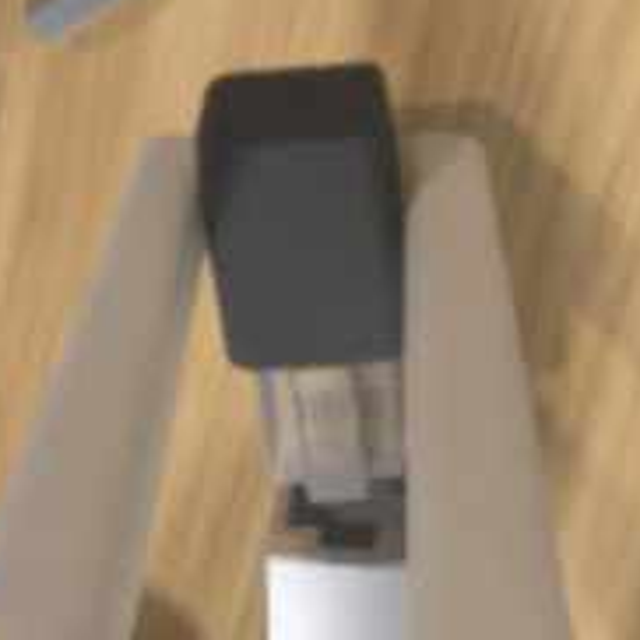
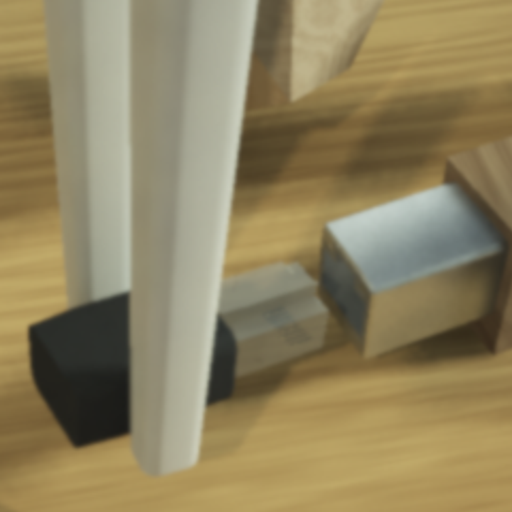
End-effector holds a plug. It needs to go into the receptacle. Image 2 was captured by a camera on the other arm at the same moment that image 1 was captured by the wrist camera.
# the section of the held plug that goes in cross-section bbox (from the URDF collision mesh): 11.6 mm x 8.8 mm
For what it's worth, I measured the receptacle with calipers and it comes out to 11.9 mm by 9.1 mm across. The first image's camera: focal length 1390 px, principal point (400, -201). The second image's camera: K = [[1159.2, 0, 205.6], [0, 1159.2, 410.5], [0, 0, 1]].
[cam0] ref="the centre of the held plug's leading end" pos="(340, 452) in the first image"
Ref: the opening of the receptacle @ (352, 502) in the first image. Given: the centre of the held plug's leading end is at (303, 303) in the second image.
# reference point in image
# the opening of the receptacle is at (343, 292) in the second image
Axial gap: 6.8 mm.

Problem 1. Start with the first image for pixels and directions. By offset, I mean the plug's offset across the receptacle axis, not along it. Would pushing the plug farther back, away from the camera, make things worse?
No

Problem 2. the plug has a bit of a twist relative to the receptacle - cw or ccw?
ccw

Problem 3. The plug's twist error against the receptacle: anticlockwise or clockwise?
The twist error is anticlockwise.

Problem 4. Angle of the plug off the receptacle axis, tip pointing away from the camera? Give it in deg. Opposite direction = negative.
6.4

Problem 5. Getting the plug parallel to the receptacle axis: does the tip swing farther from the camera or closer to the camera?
closer

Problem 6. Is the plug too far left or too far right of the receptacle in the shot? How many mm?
Left, 1 mm

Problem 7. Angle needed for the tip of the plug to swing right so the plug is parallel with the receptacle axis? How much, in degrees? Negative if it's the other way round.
-5.8

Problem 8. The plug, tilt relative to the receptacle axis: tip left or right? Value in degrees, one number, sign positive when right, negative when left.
5.8

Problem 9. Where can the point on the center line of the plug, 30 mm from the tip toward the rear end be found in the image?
(302, 177)

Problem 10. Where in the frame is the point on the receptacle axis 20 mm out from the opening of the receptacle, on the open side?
(352, 314)

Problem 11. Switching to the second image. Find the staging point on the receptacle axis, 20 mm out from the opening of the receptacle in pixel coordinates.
(212, 337)

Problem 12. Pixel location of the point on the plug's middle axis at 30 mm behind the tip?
(105, 369)

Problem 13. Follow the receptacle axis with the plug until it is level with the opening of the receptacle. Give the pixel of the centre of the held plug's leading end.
(347, 288)

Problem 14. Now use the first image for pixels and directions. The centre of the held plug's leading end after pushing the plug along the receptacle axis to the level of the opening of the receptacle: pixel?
(340, 515)
